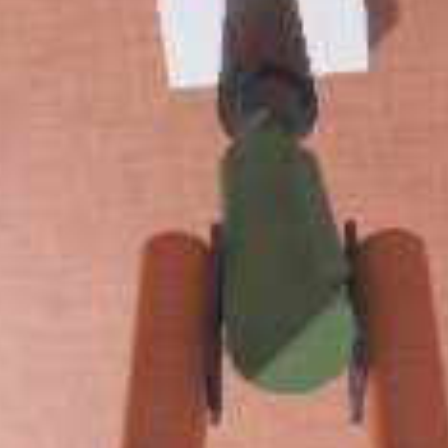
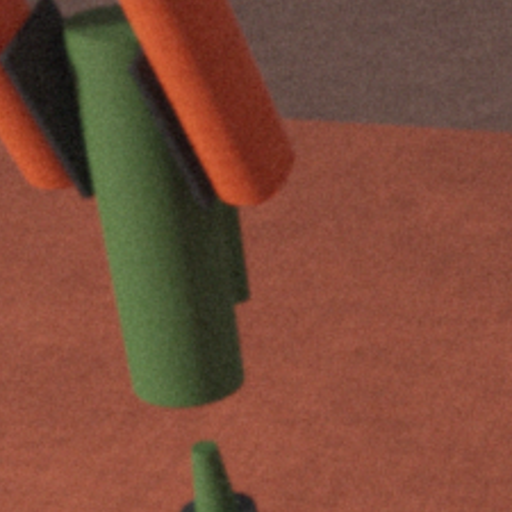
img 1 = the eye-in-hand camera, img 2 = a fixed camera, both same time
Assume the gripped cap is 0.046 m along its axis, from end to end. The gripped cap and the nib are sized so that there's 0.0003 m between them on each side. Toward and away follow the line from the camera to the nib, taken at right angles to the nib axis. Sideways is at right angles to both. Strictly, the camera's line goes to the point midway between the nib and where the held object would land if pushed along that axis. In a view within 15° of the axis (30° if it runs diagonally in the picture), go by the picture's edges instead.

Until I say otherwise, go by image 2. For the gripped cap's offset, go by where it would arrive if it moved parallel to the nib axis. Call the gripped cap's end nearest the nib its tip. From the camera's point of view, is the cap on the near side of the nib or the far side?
The far side.

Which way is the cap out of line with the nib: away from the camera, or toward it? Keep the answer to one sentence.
It is out of line away from the camera.

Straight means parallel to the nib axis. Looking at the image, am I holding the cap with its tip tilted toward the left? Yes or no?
Yes

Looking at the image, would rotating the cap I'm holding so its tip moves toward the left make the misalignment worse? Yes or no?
Yes

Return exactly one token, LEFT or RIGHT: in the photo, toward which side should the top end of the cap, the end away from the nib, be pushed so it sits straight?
LEFT
